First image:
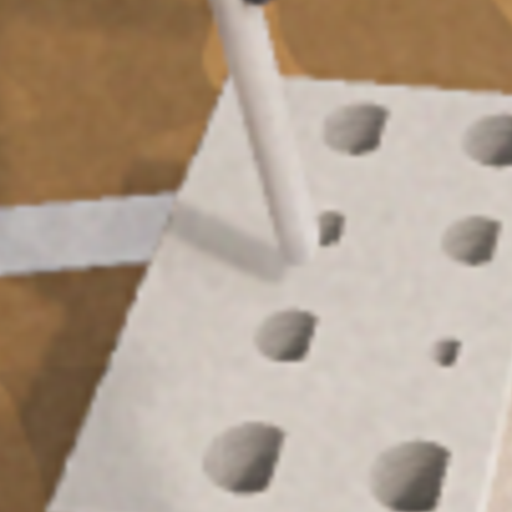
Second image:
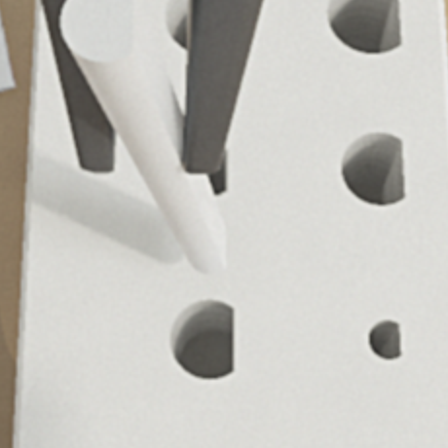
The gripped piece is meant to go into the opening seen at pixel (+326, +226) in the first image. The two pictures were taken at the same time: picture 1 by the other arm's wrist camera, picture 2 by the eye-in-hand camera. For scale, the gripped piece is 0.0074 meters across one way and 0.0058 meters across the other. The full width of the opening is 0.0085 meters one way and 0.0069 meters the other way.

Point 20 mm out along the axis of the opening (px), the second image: (205, 128)
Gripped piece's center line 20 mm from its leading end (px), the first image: (278, 156)
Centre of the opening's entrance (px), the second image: (209, 169)
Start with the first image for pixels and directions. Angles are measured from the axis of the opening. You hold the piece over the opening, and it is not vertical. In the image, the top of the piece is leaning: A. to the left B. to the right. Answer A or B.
A
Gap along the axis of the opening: 8.5 mm
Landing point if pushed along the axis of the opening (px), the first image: (309, 286)
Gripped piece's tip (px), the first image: (303, 249)
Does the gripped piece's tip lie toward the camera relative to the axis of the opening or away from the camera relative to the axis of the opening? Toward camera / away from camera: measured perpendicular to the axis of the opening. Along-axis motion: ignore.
Toward
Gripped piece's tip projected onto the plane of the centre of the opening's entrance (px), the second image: (212, 262)
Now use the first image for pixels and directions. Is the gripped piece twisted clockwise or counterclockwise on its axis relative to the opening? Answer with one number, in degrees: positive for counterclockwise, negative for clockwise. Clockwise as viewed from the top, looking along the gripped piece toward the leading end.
0.1
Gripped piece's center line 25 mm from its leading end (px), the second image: (191, 204)
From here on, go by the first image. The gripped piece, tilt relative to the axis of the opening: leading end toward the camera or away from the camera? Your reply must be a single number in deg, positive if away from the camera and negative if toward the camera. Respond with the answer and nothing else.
-1.2
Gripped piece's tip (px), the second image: (211, 249)
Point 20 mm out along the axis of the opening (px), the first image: (313, 137)
